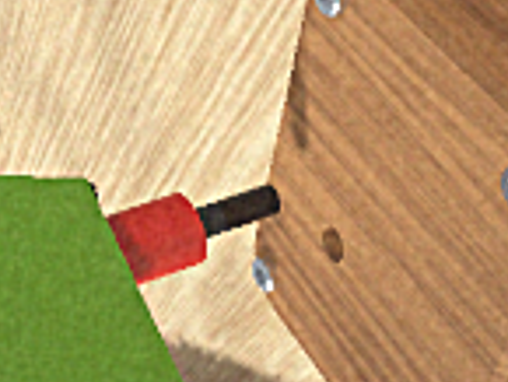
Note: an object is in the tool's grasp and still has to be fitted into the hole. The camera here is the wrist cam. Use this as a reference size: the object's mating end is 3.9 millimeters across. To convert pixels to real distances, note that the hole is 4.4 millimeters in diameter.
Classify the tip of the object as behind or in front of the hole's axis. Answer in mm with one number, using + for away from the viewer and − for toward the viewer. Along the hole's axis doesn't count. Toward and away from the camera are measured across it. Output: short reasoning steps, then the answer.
Leading end at (272, 198), hole at (332, 243)
Gap along the axis ≈ 4.4 mm
Pushed straight in, it lands at (305, 189)
Its miss has a component of 8.8 px away from the viewer
Scale that way ≈ 4.22 px/mm
Offset = 8.8 / 4.22 = 2.1 mm
Answer: 2.1
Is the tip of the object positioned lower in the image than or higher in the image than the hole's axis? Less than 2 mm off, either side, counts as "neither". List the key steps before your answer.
Leading end at (272, 198), hole at (332, 243)
Gap along the axis ≈ 4.4 mm
Pushed straight in, it lands at (305, 189)
Its miss has a component of 59.3 px toward the top of the picture
Scale that way ≈ 8.46 px/mm
Offset = 59.3 / 8.46 = 7.0 mm
Answer: higher
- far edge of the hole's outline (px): (323, 245)
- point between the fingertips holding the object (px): (30, 249)
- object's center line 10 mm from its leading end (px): (197, 224)
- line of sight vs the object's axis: 65°
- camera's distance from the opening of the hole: 16.4 cm
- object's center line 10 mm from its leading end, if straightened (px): (197, 219)
